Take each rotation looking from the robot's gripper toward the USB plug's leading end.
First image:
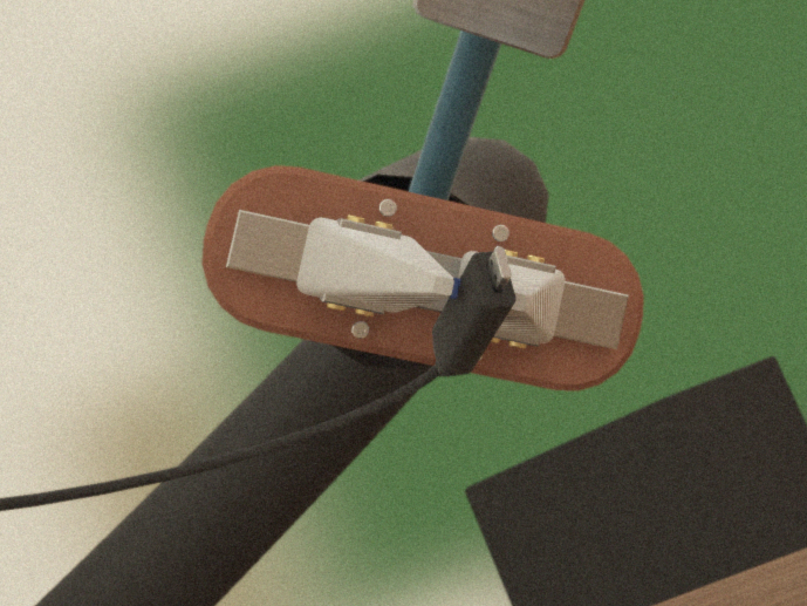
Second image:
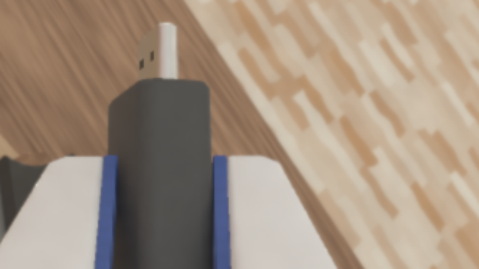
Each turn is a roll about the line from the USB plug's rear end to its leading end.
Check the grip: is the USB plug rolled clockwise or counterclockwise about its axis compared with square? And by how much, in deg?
19° clockwise
